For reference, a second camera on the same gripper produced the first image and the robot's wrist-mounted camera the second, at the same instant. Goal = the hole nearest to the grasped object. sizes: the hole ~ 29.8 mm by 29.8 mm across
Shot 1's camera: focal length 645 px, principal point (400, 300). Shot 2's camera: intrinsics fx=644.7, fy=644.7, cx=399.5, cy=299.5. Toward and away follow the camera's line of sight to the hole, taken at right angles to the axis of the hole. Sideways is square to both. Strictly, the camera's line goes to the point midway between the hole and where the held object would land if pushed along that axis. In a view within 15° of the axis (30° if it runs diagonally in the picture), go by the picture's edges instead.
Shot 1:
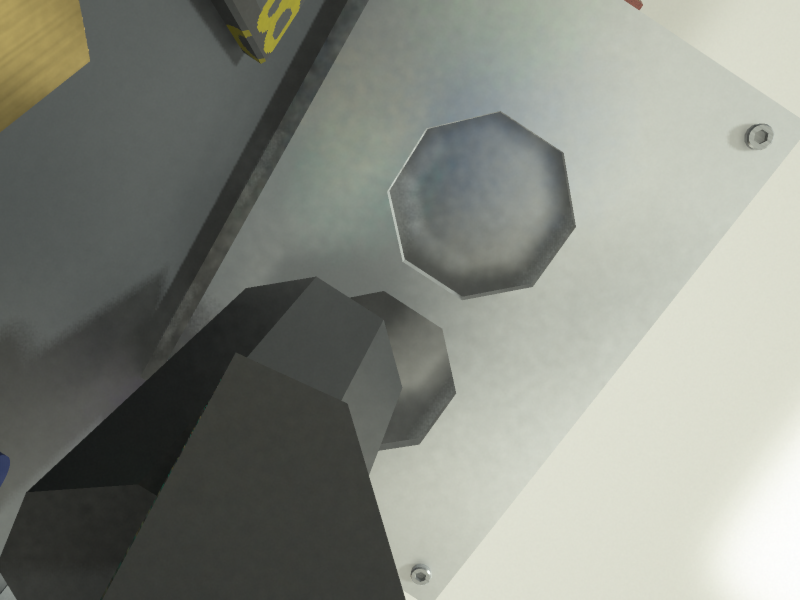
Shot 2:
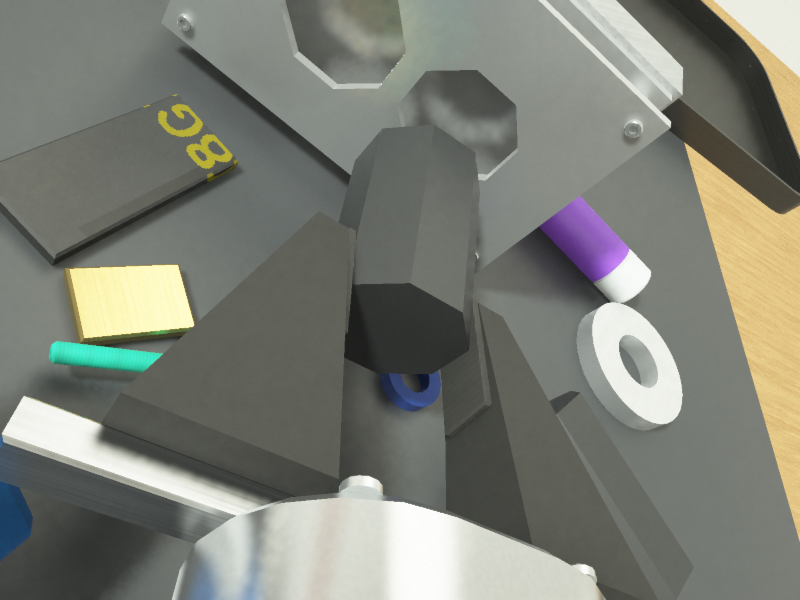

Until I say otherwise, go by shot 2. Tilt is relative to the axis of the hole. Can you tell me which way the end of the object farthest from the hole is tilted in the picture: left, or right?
Right
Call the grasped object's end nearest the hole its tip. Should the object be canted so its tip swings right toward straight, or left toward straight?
Right
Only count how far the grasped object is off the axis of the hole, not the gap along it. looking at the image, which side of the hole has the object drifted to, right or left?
left
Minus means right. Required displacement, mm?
-3.2 mm
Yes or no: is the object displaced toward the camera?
No
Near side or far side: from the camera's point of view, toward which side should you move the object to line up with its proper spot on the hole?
Near side
